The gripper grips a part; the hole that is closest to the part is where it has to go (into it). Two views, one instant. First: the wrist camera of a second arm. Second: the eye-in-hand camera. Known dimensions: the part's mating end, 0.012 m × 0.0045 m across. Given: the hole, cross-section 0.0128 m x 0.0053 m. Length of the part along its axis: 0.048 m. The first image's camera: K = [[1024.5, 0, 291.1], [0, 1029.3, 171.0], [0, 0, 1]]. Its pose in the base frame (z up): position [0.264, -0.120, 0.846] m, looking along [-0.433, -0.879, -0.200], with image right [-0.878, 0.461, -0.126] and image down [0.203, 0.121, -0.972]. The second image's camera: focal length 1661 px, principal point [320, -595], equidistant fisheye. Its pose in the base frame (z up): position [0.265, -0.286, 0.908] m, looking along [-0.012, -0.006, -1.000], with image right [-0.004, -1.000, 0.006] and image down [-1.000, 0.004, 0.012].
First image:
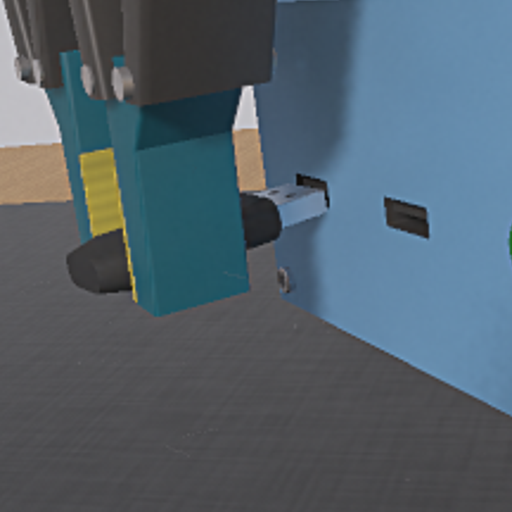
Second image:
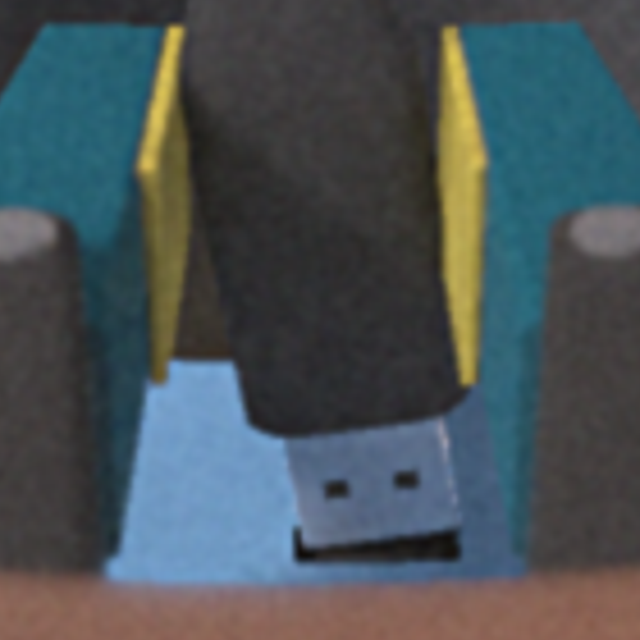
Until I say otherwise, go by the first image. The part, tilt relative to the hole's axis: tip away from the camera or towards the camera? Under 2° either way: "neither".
away
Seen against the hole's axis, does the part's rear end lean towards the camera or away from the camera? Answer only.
towards
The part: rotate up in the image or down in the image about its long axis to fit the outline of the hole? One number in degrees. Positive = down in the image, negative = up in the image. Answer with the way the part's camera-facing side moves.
0
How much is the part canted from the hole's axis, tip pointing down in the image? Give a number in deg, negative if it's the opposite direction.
-4
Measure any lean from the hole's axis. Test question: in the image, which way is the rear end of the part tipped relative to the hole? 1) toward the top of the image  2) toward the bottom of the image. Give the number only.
2
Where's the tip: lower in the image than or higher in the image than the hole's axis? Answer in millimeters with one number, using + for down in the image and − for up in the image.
1
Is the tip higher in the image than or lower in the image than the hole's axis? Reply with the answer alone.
lower
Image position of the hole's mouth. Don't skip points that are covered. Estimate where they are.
[312, 190]
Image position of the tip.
[307, 197]
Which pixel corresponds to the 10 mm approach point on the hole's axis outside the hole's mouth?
[266, 201]
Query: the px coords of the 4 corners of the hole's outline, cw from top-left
[295, 172], [327, 181], [330, 208], [298, 198]
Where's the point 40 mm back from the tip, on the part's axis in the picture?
[123, 259]
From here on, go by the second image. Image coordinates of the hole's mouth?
[376, 543]
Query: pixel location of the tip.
[381, 523]
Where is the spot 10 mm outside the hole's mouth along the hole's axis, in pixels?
[378, 446]
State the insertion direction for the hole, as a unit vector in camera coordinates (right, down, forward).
[0.00, 1.00, 0.01]
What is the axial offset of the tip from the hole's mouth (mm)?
1 mm
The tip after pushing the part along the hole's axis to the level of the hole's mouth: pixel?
[381, 533]
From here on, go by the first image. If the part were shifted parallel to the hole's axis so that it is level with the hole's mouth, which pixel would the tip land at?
[312, 196]
